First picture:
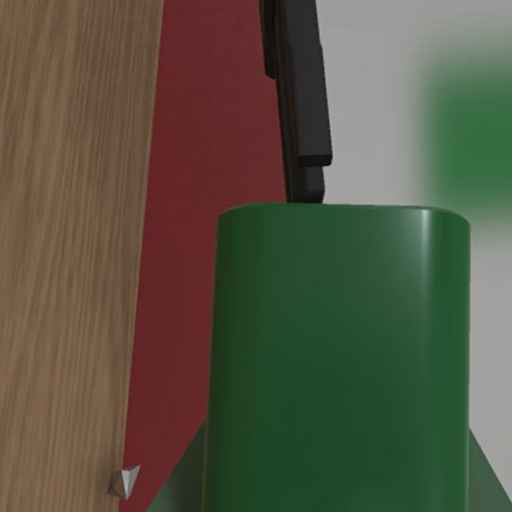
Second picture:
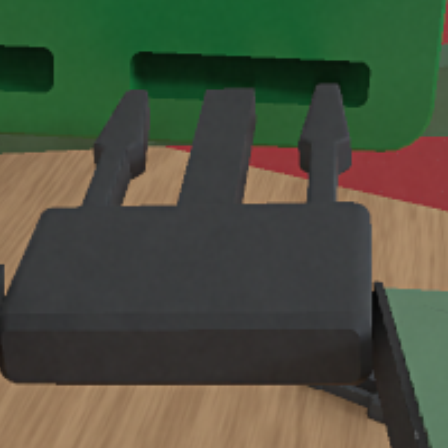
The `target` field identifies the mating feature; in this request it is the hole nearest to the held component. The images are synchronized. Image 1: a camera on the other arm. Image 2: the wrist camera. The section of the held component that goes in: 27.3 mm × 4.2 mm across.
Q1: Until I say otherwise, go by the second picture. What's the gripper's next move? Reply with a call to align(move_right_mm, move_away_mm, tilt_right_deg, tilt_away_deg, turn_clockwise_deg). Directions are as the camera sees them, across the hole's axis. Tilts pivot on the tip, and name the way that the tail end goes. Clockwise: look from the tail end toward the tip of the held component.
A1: align(2.3, -0.2, 6, -7, 7)
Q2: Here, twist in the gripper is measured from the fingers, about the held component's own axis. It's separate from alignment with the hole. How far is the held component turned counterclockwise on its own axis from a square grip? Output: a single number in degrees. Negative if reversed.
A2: +7
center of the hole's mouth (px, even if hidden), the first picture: [308, 264]
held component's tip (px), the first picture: [308, 203]
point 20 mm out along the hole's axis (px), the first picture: [313, 117]
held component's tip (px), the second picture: [231, 103]
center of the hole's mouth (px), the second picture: [249, 79]
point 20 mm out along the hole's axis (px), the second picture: [254, 131]
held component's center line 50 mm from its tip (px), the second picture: [178, 355]
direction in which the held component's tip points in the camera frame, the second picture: [0.12, -0.49, 0.86]
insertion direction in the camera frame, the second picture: [0.03, -0.37, 0.93]
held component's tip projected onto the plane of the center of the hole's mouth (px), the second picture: [230, 82]
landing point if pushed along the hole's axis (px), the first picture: [306, 268]
